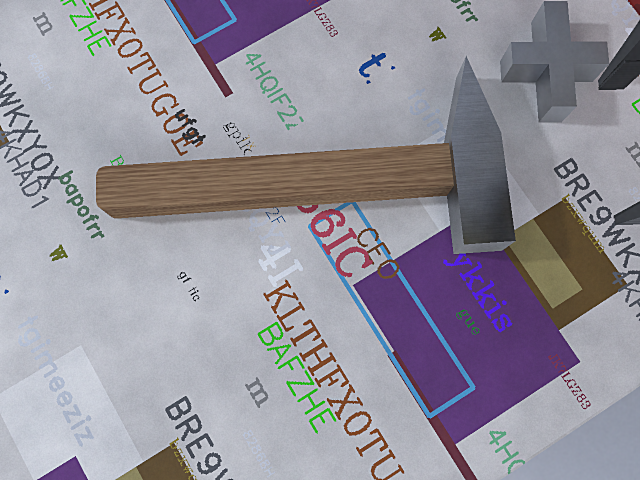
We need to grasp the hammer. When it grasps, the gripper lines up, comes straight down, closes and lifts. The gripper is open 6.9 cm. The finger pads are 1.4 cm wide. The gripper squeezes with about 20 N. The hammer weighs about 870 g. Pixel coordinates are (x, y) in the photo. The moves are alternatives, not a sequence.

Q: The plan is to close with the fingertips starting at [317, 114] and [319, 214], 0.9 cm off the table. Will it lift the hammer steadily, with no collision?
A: No.

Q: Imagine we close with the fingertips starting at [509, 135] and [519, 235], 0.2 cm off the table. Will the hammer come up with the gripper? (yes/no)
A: no
